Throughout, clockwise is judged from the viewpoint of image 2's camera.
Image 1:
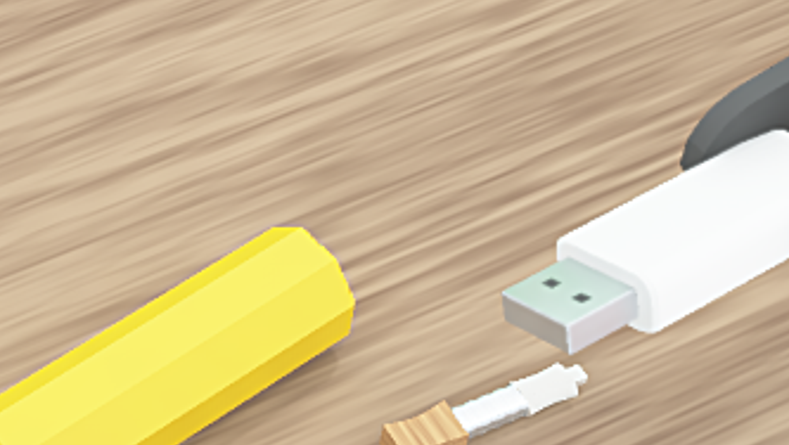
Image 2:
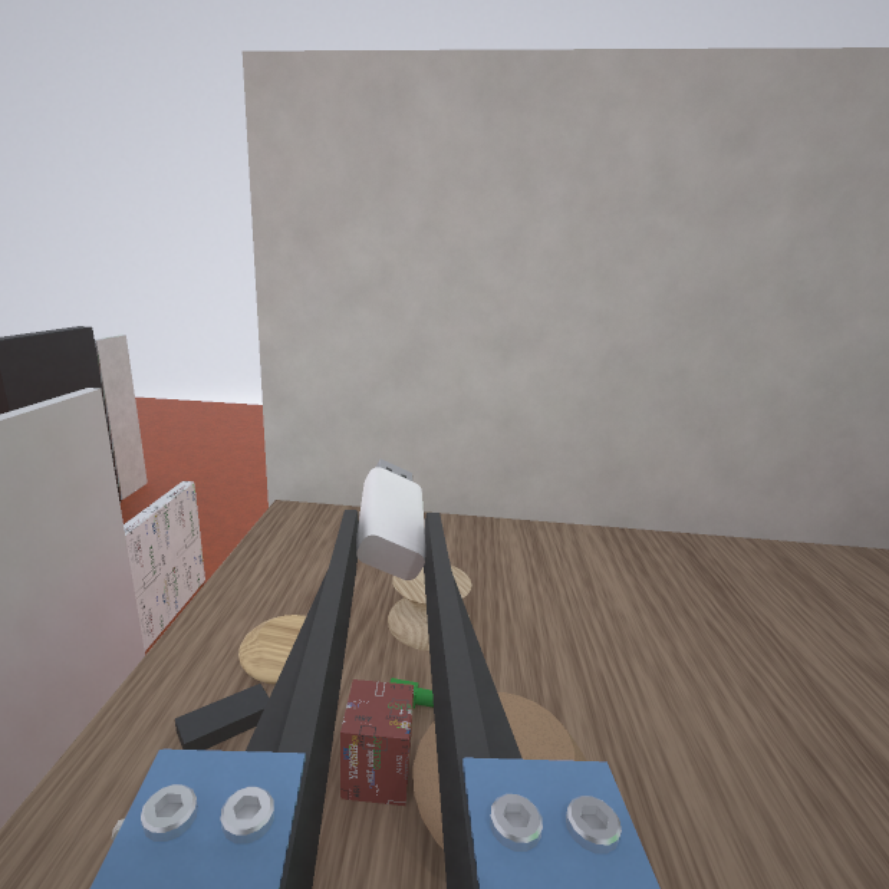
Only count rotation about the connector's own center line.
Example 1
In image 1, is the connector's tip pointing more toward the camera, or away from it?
Toward
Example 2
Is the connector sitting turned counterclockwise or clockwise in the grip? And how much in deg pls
25° clockwise
